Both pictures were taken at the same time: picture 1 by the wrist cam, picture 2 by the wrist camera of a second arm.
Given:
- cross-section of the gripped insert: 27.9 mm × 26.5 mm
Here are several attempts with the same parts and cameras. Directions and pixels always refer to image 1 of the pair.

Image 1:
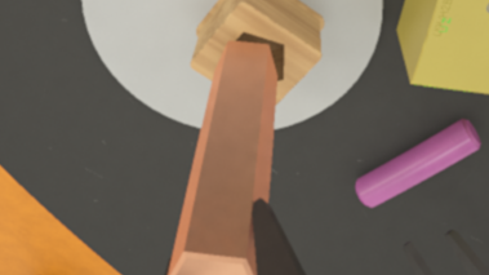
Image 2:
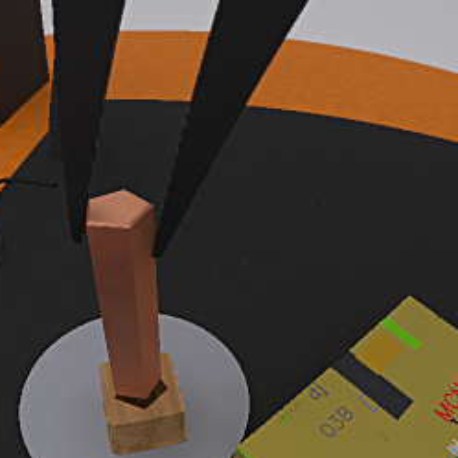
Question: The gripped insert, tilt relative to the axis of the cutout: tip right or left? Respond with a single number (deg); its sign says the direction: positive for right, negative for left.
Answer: 0

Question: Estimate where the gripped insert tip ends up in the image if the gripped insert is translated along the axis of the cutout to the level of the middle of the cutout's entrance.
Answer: [247, 60]

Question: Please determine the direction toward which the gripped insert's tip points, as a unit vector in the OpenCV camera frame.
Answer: [0.07, -0.45, 0.89]

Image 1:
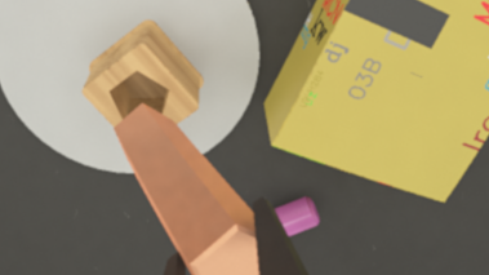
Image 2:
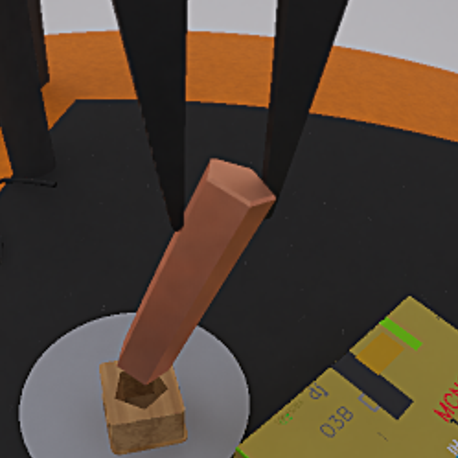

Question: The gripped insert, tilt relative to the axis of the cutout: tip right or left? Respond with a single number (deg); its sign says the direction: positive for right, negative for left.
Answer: -17

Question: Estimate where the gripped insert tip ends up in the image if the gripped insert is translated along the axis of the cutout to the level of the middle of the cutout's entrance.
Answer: [149, 104]

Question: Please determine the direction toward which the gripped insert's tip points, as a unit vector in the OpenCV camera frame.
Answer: [-0.41, -0.13, 0.90]

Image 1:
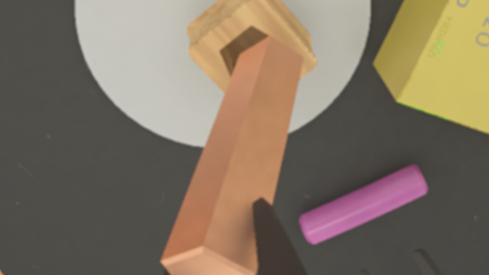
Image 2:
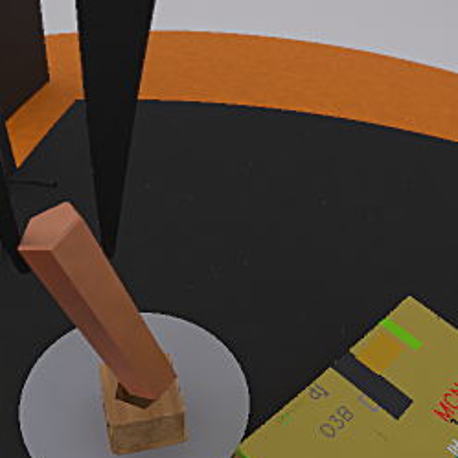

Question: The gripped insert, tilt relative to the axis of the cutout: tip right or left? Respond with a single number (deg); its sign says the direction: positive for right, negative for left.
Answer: 16

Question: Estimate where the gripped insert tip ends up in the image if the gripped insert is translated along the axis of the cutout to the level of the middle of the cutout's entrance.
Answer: [270, 55]

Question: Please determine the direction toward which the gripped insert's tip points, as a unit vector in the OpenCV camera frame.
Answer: [0.18, -0.45, 0.87]
